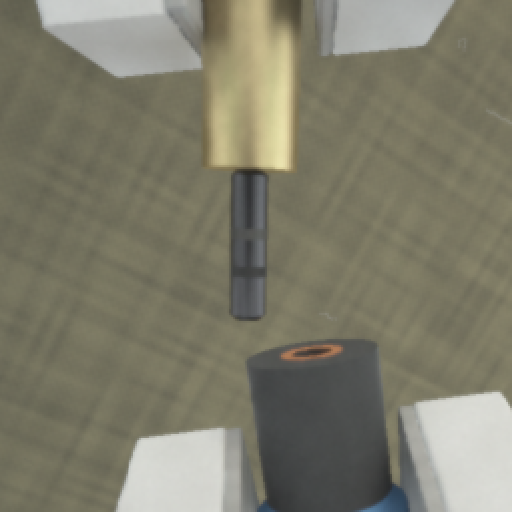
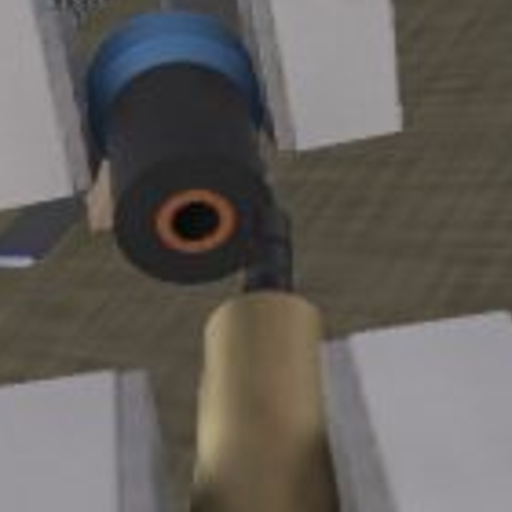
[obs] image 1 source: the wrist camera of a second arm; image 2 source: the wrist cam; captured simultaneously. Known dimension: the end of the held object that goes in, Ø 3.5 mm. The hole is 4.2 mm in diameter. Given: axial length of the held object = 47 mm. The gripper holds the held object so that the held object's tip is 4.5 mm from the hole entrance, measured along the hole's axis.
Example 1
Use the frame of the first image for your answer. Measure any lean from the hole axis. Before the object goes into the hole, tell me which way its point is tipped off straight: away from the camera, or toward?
Away

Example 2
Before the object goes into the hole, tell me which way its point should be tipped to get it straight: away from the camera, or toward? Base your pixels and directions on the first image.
Toward

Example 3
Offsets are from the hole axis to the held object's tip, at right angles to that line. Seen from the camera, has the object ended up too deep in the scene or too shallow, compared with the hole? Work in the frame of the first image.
Too shallow

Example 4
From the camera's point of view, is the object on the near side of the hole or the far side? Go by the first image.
The near side.

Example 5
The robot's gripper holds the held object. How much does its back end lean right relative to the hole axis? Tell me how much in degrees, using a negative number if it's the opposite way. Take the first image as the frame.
9
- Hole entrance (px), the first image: x=311, y=352
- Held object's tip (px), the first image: x=247, y=318
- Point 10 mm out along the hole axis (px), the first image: x=298, y=254
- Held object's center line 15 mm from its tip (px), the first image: x=249, y=158
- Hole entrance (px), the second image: x=195, y=221
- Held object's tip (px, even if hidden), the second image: x=269, y=220
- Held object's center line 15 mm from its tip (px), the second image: x=267, y=350
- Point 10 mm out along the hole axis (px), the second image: x=209, y=299
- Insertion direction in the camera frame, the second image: [-0.12, -0.59, 0.80]
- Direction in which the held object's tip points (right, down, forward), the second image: [0.04, -0.59, 0.81]
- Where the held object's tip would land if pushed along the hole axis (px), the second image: x=260, y=187
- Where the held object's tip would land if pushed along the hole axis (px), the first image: x=254, y=363

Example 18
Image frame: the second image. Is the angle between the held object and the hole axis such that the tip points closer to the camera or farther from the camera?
Farther

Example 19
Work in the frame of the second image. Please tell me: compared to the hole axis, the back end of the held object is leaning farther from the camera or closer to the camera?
Closer
